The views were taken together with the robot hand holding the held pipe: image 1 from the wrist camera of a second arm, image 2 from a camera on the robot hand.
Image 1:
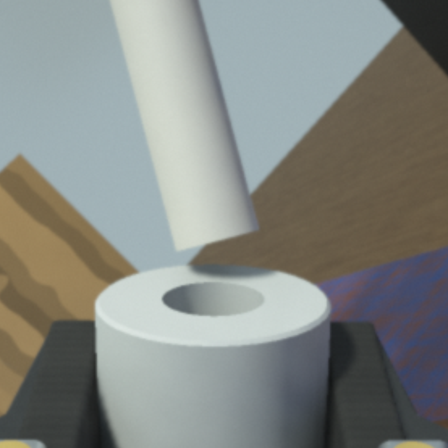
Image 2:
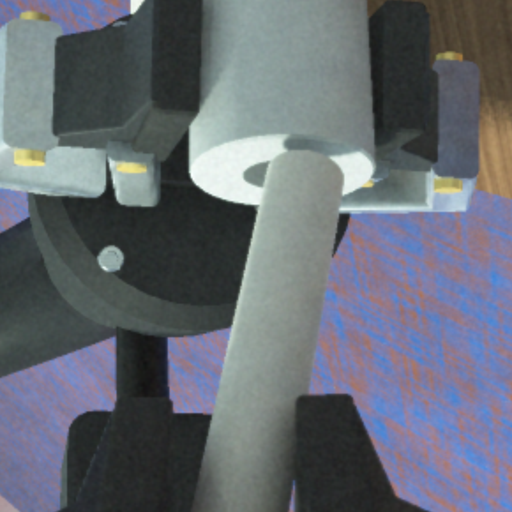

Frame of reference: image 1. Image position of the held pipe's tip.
[217, 240]
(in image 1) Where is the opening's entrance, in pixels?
[213, 298]
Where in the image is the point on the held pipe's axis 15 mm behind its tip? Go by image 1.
[184, 112]
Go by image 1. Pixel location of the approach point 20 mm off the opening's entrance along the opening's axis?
[214, 109]
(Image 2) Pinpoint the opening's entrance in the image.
[282, 174]
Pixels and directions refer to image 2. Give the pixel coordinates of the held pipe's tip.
[305, 176]
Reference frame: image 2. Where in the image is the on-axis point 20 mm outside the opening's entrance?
[287, 320]
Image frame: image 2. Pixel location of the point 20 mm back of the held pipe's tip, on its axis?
[279, 309]
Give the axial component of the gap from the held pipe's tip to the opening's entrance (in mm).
3.8
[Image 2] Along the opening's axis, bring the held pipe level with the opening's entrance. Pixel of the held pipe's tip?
[304, 148]
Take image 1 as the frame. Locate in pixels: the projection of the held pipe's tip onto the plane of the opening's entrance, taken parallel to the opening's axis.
[217, 271]
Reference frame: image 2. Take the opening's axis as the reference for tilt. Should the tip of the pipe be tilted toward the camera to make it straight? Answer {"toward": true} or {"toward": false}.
{"toward": true}
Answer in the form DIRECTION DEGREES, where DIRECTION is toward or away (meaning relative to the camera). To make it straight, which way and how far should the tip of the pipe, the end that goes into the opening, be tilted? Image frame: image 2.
toward 19.1
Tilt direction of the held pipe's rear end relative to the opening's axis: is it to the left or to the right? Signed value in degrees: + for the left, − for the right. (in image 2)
+10.3
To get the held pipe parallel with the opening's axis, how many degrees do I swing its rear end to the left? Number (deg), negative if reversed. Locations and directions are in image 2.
-10.3
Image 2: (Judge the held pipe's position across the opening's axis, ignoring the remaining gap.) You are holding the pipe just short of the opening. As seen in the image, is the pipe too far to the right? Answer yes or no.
Yes
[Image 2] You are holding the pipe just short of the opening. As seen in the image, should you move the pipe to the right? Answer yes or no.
No
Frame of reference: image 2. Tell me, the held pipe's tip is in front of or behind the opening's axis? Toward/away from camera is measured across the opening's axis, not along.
in front
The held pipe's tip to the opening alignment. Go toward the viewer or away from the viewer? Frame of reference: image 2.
away
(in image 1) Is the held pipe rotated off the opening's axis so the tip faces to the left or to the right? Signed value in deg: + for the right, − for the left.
+15.1
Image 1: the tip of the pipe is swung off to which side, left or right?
right
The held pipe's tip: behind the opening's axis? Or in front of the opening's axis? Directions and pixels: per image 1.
behind
